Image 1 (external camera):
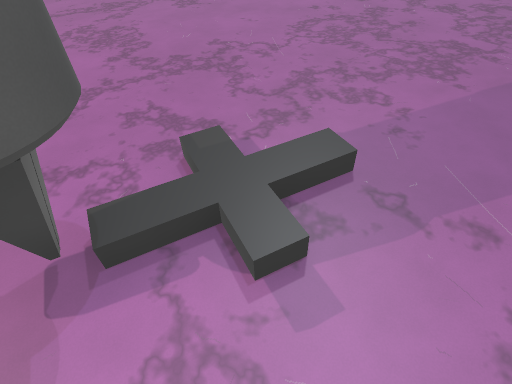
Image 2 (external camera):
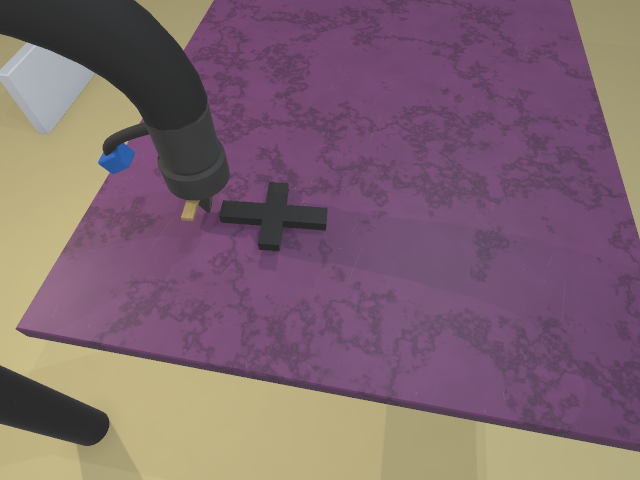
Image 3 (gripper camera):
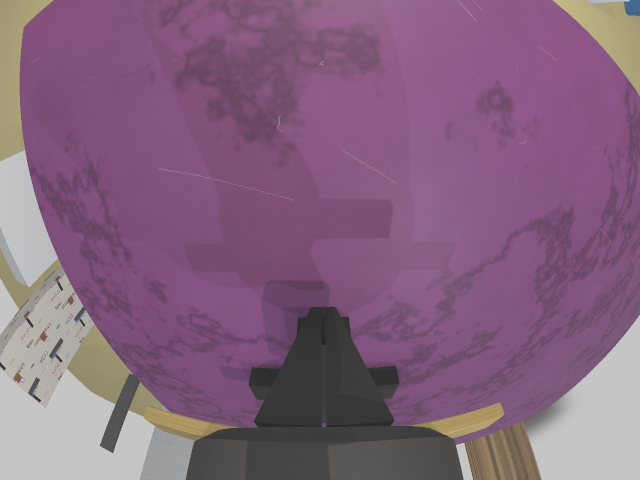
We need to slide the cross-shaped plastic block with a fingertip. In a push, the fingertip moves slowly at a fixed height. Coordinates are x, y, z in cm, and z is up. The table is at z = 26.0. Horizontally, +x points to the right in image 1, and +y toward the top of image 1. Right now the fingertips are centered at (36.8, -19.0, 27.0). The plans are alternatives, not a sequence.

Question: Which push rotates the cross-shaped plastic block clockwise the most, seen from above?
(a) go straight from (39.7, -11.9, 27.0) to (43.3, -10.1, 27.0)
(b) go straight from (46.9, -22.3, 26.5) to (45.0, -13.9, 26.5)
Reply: (a)

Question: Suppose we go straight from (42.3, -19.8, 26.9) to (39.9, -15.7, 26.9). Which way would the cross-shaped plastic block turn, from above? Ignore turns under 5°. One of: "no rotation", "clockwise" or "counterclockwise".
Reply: clockwise

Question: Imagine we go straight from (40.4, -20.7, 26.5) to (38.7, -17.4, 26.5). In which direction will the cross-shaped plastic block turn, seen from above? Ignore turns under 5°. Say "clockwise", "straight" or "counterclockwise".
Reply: clockwise

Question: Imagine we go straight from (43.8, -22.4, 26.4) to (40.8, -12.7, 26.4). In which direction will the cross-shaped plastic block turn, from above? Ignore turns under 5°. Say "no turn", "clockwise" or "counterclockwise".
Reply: clockwise

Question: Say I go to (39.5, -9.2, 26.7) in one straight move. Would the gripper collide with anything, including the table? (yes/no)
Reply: yes

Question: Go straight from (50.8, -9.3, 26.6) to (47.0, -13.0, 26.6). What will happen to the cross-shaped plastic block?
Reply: It slides, and turns clockwise by about 15° (seen from above).

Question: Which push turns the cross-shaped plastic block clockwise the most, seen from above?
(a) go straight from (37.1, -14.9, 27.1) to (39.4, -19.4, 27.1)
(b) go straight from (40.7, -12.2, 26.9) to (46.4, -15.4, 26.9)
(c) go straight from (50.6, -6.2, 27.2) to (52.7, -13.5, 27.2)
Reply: (c)

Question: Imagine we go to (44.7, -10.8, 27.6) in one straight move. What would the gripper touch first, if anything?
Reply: The cross-shaped plastic block

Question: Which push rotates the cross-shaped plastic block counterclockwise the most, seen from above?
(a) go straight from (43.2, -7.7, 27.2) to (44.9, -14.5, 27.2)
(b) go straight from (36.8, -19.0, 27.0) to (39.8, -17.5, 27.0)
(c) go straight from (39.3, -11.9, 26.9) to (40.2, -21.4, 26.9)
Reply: (c)

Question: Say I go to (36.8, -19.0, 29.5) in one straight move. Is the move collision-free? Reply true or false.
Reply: true

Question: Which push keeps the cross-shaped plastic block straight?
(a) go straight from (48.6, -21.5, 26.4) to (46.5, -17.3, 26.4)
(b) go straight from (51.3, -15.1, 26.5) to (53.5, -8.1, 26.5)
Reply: (a)
